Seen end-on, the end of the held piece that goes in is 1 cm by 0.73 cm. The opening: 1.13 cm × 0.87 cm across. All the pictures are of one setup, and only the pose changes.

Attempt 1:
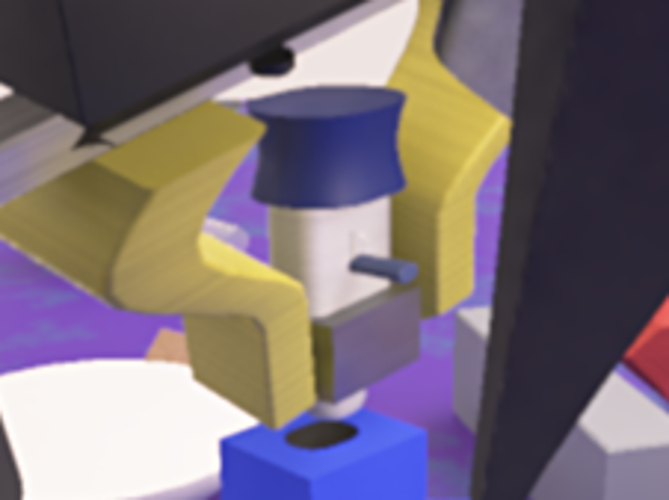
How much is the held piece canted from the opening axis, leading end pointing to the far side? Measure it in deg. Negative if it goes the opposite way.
0.7
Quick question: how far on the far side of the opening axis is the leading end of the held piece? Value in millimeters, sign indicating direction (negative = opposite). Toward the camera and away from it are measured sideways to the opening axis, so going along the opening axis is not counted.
3.2
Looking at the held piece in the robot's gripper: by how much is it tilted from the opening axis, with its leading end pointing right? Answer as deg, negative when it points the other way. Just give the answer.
0.0

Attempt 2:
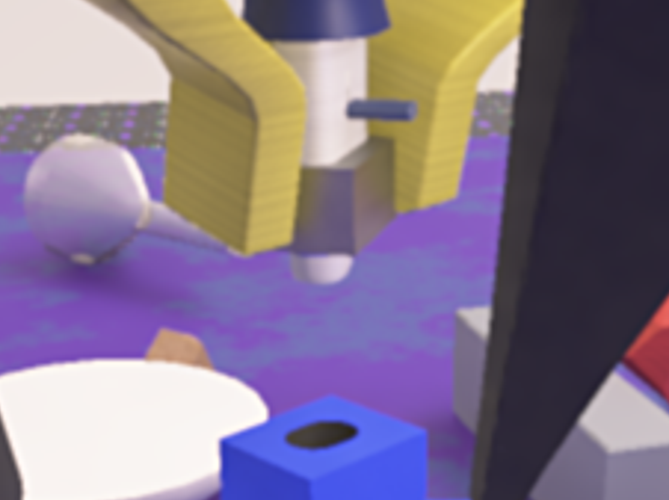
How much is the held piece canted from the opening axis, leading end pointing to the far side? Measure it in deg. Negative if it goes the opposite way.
0.0
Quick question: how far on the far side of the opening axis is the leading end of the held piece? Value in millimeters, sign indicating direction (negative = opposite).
2.0
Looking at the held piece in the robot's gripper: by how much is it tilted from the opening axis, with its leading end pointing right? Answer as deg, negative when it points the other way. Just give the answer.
0.0

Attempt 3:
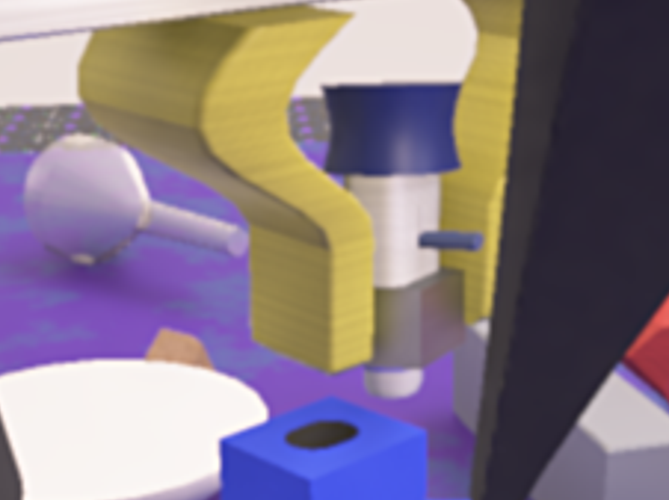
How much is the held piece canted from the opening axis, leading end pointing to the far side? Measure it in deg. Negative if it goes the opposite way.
-8.1
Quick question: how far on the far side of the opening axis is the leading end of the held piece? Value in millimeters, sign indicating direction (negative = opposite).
8.4
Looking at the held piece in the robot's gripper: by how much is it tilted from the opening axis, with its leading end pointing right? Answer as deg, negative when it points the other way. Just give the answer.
-0.1

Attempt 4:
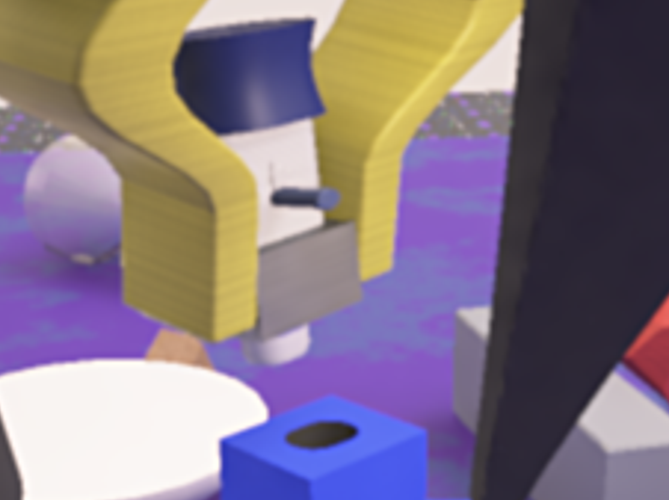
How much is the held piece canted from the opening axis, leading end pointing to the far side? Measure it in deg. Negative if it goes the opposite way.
-3.2
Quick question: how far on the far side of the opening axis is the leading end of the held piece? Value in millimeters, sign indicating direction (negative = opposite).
0.6
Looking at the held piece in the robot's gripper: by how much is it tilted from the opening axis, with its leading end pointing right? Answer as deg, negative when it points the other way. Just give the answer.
5.0

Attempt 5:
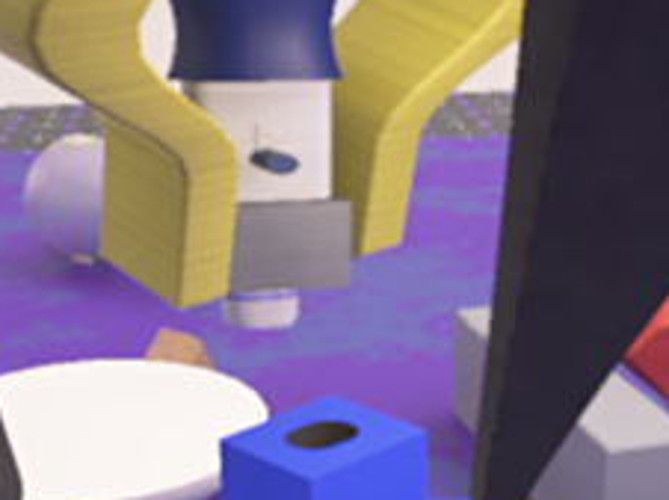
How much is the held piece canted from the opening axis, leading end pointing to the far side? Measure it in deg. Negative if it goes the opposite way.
-6.6
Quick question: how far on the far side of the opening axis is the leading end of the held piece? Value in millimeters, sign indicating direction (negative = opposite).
-1.0
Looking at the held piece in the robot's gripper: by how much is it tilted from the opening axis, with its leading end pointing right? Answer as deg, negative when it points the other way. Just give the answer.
-1.1

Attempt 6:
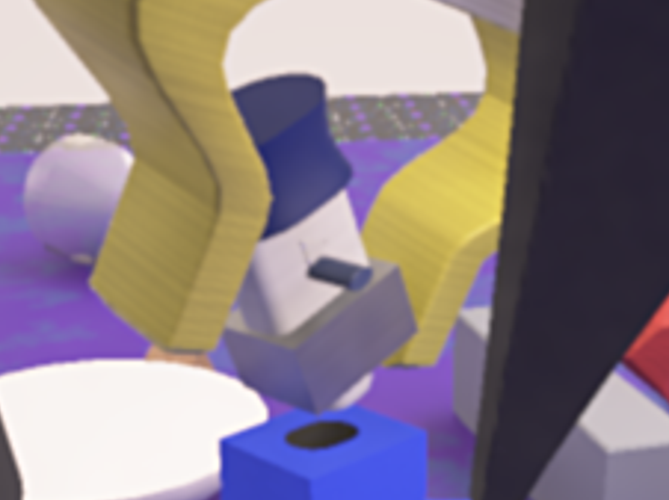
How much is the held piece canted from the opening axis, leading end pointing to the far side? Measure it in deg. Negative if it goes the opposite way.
13.0
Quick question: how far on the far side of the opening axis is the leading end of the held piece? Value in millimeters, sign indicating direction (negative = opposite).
2.9
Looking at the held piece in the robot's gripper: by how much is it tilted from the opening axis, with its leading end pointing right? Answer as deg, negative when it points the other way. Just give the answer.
15.5

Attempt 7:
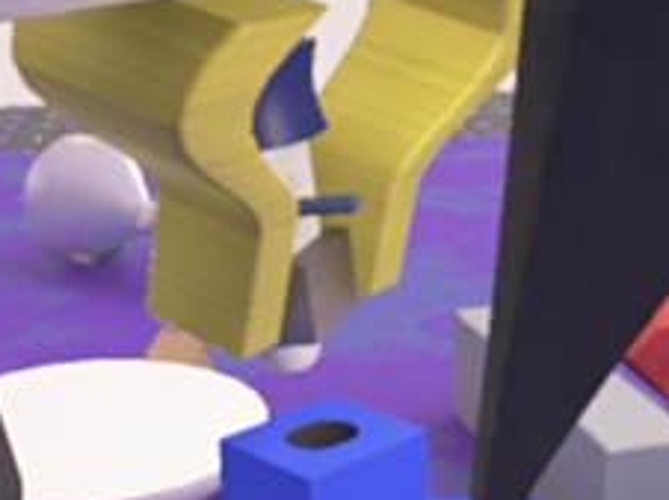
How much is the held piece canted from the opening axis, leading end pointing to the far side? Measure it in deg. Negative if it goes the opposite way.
-2.8
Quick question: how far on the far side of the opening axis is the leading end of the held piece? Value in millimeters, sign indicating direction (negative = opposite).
6.2
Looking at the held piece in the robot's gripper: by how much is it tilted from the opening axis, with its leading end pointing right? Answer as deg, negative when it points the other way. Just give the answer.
6.5

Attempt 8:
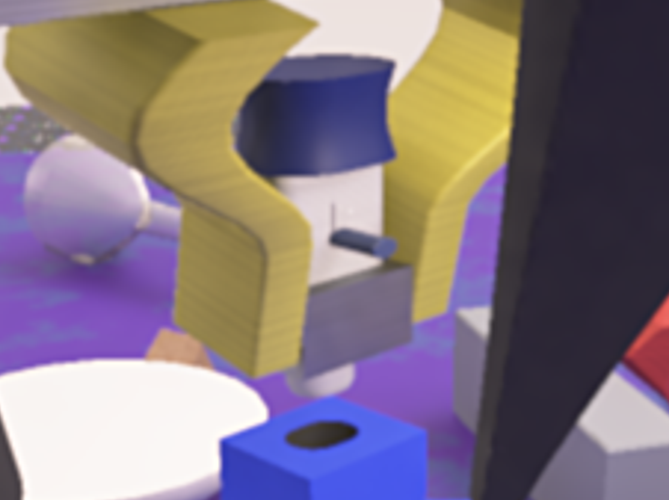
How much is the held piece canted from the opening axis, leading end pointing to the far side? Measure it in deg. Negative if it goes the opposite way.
0.0
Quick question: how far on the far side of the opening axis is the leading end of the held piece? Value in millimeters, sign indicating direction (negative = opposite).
0.0
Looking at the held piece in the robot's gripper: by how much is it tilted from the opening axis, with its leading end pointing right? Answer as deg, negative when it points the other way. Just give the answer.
0.0
